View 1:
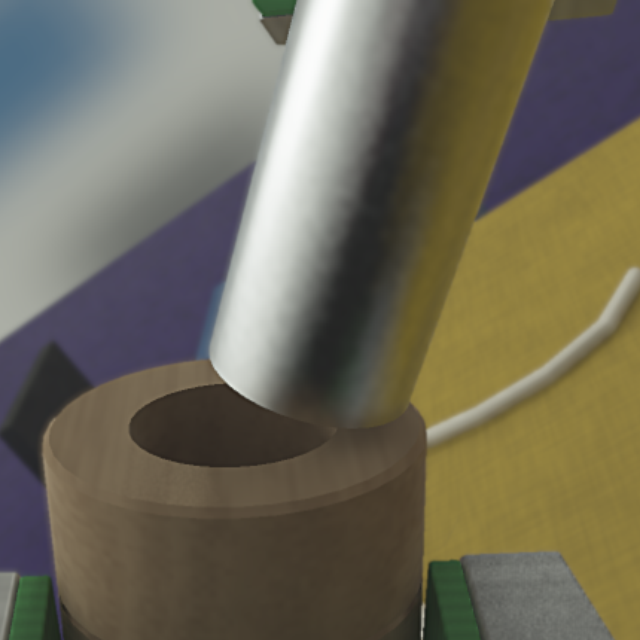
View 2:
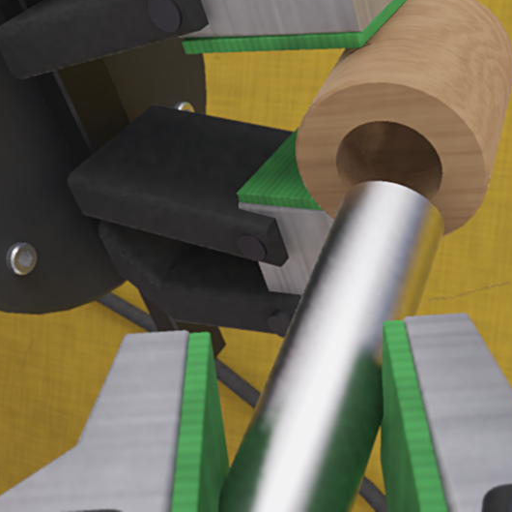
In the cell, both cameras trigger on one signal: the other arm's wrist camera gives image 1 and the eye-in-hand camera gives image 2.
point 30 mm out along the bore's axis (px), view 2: [300, 379]
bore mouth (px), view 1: [233, 421]
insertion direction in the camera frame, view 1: [0.04, 0.91, 0.40]
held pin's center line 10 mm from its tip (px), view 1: [362, 198]
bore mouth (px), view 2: [388, 168]
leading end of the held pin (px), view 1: [309, 370]

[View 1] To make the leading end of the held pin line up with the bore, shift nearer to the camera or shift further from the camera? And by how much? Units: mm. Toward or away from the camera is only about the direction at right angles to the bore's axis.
0.4 mm nearer
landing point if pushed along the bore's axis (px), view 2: [398, 200]
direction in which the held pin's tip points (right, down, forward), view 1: [-0.22, 0.83, 0.51]
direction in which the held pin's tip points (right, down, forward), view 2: [0.36, -0.79, 0.50]
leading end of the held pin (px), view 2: [392, 215]
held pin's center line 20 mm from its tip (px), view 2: [330, 383]
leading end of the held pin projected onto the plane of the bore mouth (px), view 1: [310, 416]

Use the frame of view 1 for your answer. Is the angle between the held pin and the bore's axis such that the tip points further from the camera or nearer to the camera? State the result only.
further

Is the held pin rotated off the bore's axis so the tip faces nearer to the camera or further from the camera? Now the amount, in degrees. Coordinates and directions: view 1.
7 degrees further

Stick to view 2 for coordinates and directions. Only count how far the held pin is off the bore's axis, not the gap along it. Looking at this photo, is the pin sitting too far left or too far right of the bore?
It's sitting too far right.

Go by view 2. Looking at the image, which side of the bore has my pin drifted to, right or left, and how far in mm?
Right, 2.3 mm
